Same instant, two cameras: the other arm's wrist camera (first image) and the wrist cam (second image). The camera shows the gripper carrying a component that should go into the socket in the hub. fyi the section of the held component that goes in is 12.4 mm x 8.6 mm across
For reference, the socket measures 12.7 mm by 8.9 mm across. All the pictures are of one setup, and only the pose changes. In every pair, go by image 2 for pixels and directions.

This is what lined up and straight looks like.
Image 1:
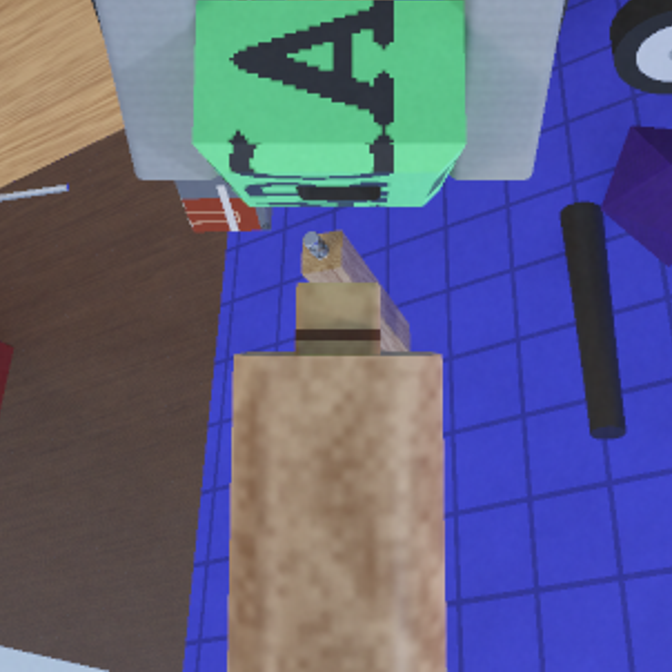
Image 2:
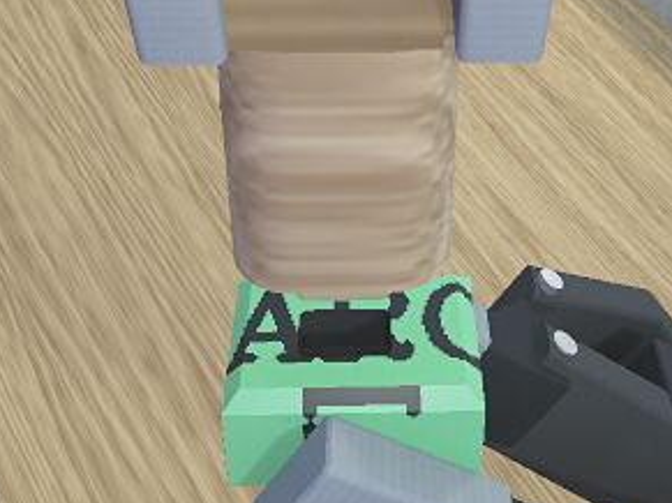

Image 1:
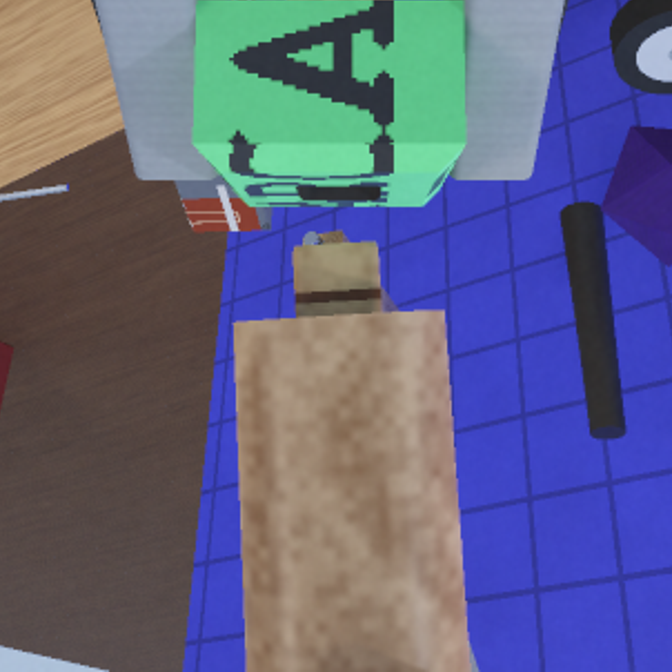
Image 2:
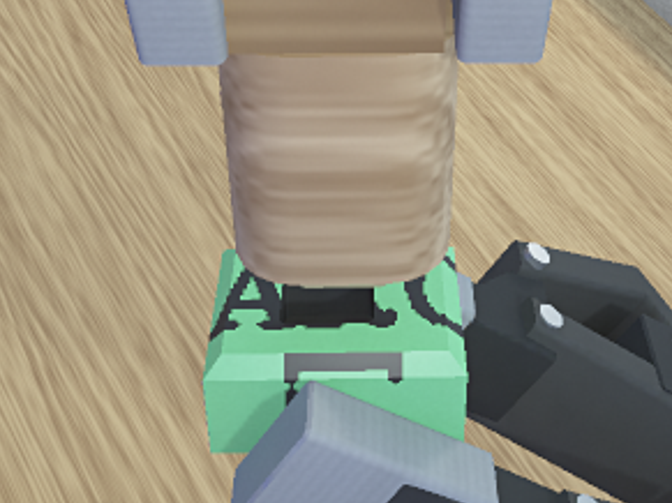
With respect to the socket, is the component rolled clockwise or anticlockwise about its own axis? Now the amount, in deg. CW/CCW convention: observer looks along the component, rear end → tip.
0.0°
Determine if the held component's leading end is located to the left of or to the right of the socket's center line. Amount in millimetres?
2.3 mm right
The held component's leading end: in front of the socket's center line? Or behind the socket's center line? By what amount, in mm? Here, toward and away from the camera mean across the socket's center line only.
0.2 mm behind
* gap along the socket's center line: 6.0 mm

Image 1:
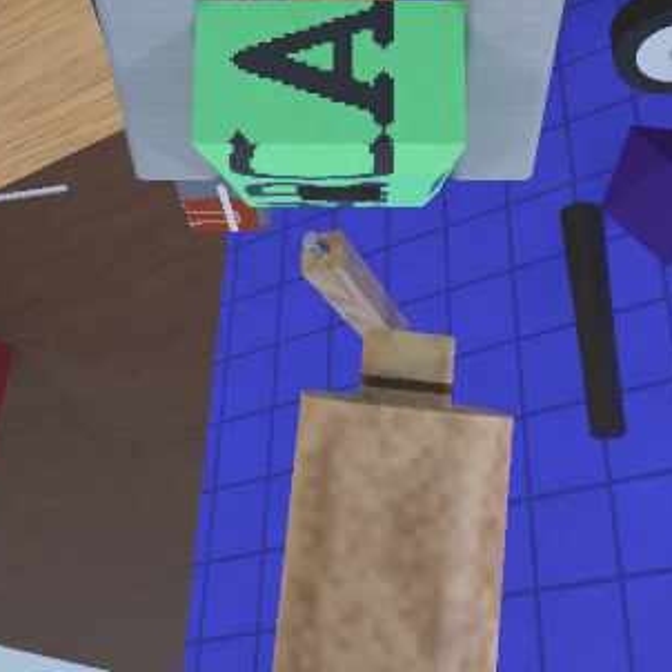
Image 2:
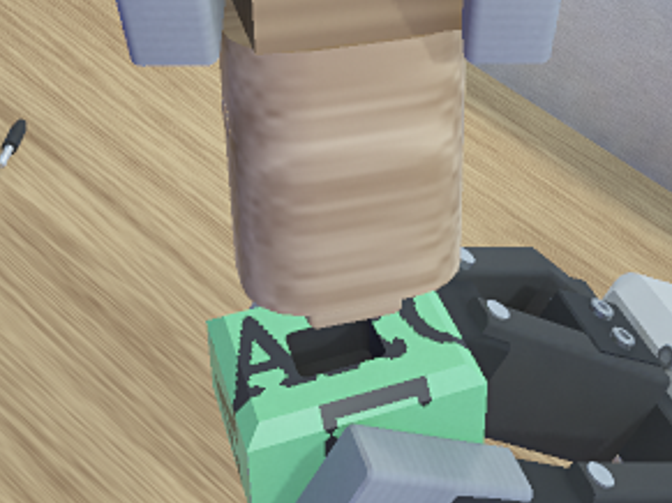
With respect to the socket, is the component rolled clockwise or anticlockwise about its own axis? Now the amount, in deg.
3.6° clockwise
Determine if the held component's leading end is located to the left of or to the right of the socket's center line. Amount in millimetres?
2.0 mm right
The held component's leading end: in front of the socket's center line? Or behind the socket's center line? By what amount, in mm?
7.0 mm in front
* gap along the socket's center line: 14.7 mm

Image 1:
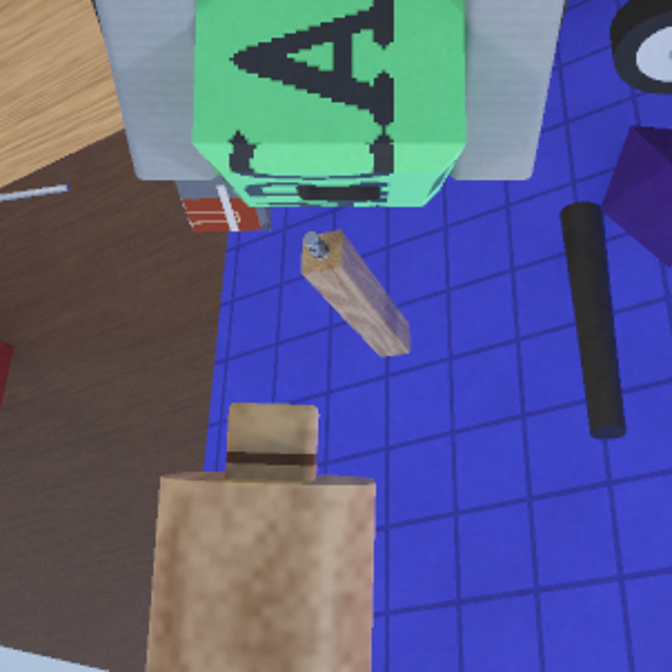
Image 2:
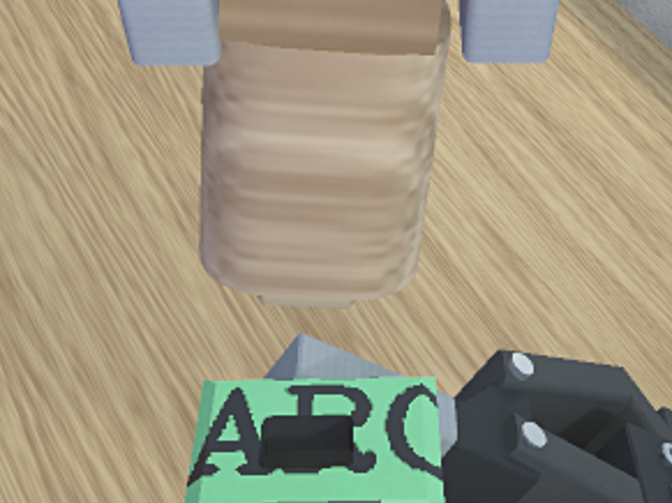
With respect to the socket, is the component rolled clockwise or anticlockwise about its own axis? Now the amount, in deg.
0.0°
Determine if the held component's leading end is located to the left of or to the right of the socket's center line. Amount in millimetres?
1.0 mm right
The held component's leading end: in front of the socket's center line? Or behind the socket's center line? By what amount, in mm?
6.4 mm behind
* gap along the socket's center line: 22.1 mm

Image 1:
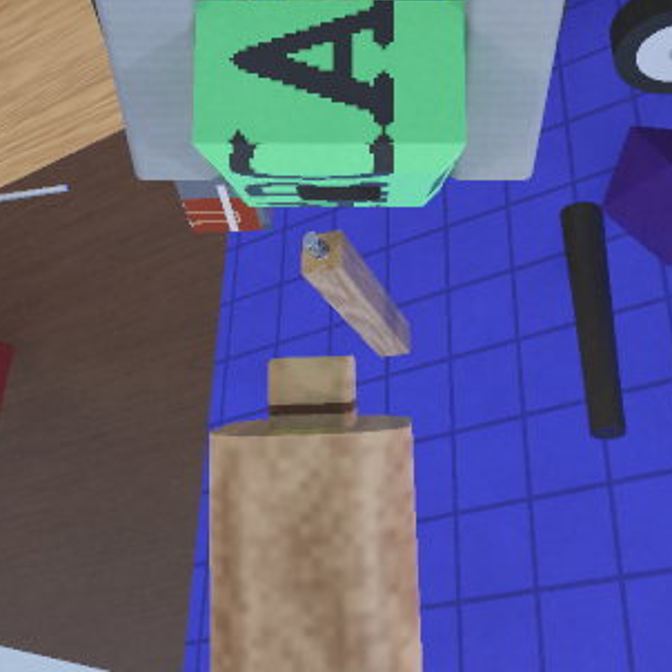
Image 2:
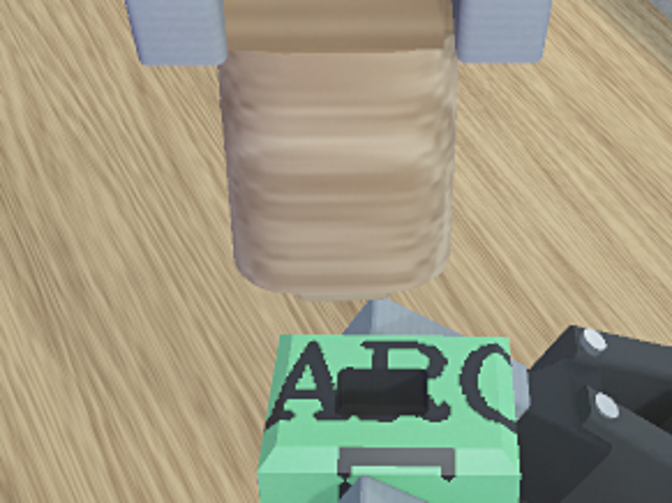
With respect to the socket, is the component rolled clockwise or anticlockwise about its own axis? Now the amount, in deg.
3.1° anticlockwise
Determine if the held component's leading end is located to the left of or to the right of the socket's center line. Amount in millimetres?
4.7 mm left
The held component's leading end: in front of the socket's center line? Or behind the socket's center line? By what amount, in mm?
3.2 mm behind
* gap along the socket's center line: 17.3 mm
